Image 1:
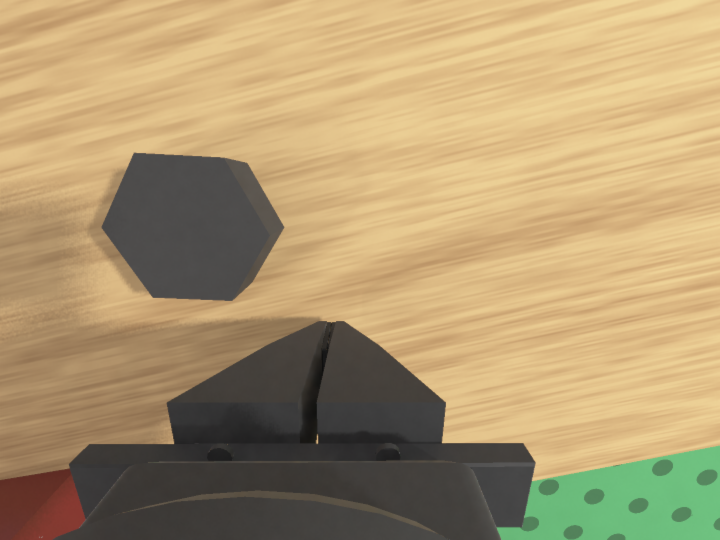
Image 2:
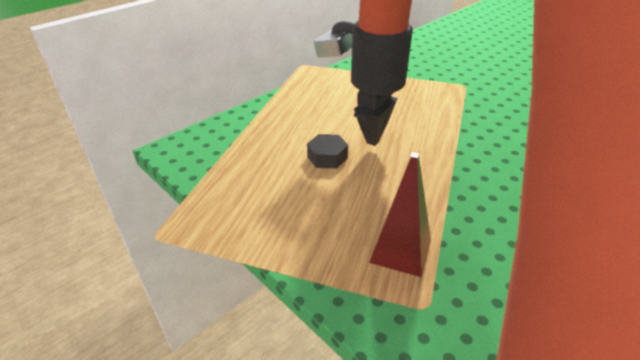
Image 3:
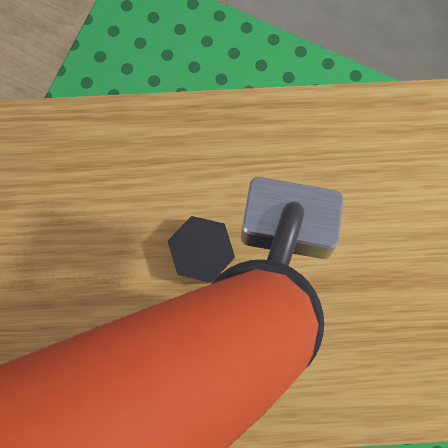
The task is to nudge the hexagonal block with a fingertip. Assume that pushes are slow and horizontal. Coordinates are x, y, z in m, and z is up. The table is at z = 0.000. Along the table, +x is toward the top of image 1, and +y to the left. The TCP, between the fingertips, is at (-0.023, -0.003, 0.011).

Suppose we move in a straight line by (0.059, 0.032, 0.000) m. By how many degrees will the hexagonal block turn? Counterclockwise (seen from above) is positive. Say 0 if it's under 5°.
37

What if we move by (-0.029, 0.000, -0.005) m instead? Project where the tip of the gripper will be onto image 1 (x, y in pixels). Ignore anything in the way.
(334, 385)

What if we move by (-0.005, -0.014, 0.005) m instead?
(364, 350)
